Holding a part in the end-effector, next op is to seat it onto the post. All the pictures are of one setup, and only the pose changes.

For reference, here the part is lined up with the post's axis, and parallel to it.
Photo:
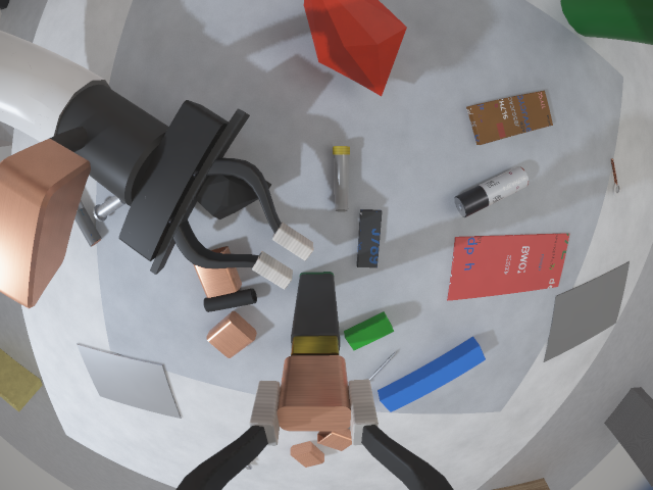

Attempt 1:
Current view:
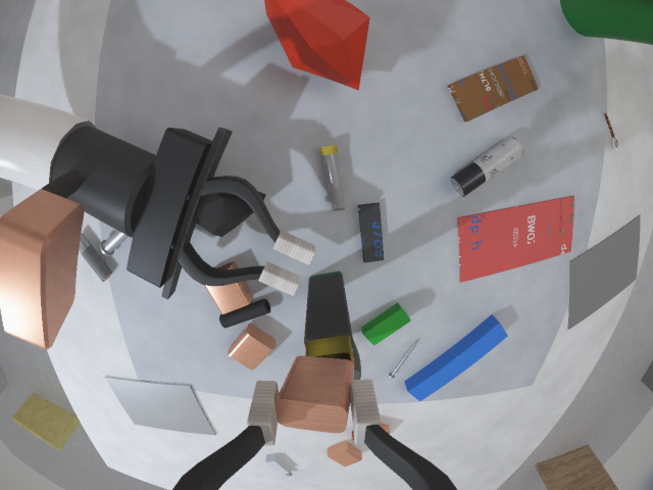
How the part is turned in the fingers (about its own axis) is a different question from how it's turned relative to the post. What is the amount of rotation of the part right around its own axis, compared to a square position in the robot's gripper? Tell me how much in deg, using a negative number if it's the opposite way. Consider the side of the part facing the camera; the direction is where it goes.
0

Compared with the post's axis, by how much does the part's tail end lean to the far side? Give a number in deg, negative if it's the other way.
-5

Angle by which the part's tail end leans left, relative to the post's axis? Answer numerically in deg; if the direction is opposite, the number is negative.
11

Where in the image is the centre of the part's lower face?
x=324, y=371

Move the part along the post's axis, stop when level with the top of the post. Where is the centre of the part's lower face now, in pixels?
x=323, y=363

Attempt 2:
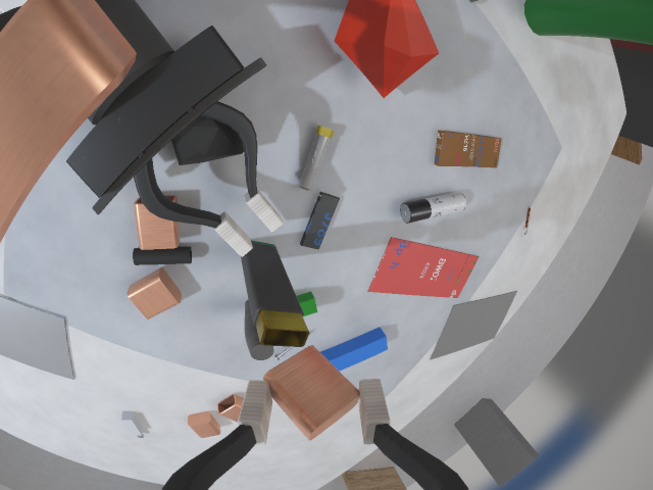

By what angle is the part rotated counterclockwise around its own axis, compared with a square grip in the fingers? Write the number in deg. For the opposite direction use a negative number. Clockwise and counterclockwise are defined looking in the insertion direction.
-9

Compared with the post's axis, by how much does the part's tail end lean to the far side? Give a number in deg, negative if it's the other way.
15

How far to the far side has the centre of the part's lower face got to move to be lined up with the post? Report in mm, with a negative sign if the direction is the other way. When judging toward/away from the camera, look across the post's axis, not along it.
-2

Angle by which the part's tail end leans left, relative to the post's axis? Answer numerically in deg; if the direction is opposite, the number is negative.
-21

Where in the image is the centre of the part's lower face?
x=289, y=366

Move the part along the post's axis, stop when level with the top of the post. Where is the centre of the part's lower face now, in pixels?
x=281, y=342

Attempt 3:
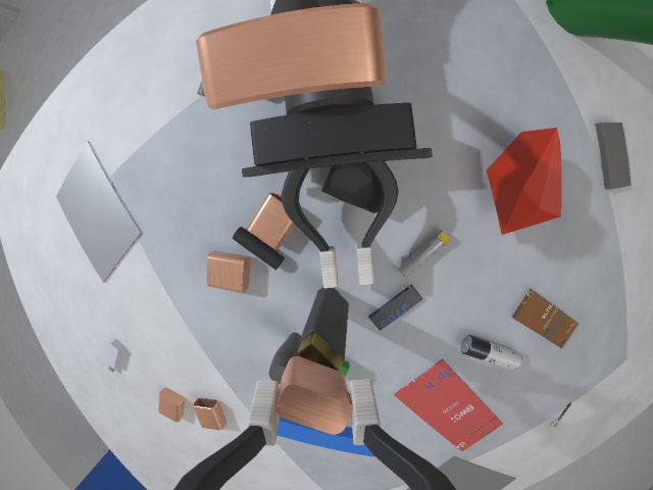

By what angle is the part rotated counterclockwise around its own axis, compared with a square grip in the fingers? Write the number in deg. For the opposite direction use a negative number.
-24

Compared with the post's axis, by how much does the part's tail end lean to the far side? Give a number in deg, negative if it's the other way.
-13

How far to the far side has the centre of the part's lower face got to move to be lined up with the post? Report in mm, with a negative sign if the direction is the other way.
-2

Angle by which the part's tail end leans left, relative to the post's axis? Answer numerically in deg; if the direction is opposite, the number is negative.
-6

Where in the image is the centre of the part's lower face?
x=313, y=378

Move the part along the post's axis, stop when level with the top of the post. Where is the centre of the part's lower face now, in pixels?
x=316, y=366

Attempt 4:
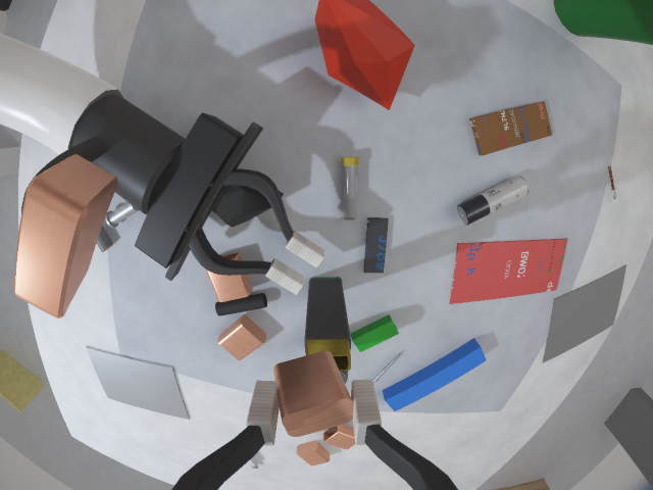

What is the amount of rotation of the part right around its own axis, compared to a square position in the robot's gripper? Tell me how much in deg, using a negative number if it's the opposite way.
-10

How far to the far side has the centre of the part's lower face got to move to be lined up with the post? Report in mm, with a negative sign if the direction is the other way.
7

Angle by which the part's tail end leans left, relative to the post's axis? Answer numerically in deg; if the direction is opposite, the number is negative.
-13

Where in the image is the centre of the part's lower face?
x=304, y=369

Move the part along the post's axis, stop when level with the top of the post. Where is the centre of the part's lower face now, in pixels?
x=305, y=353

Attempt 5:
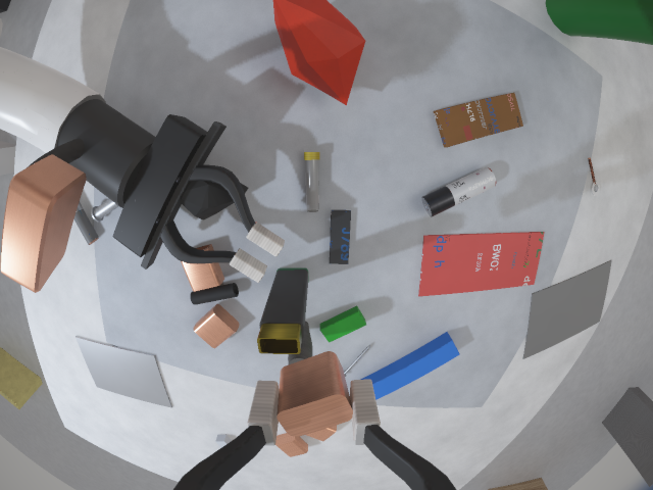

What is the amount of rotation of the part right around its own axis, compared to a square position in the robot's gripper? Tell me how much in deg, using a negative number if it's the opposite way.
-21

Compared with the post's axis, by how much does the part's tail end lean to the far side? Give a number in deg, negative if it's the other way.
-7

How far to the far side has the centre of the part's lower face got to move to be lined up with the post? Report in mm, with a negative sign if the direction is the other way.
5

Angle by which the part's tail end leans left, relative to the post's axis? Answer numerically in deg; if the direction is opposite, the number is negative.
-3

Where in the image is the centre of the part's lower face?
x=311, y=371

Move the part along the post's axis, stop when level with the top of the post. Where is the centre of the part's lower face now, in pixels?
x=312, y=343

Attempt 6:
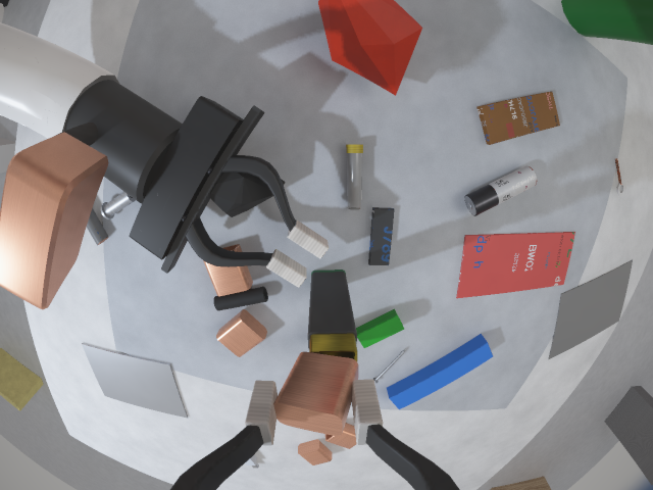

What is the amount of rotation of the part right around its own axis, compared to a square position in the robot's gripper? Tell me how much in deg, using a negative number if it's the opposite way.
-3

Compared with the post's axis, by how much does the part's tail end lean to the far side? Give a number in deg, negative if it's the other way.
4

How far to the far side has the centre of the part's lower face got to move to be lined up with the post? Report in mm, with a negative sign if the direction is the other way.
1

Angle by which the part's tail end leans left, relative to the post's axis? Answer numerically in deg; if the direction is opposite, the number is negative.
17

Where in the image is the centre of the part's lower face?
x=328, y=366

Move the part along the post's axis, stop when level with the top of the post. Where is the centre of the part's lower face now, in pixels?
x=328, y=358

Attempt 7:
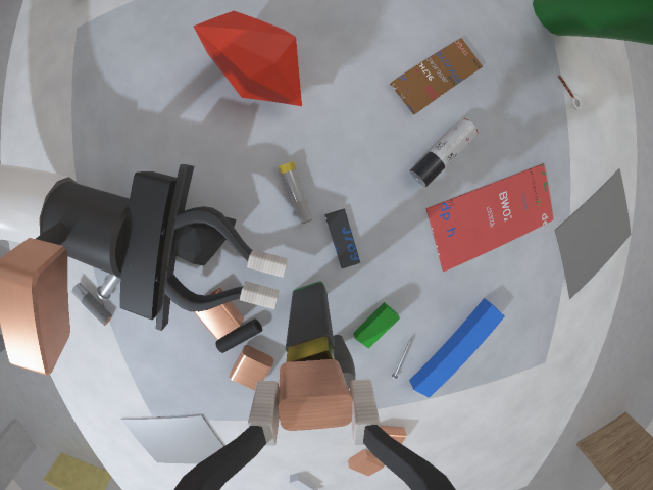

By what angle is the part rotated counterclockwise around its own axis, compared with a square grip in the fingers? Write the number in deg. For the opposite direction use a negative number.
1

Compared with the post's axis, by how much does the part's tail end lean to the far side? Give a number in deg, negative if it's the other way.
-9

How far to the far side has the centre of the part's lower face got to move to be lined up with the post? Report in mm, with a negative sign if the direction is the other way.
0

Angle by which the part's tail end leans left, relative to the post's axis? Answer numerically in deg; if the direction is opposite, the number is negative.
-4

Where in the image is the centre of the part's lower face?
x=310, y=375

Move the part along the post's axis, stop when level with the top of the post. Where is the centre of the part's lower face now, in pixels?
x=310, y=364
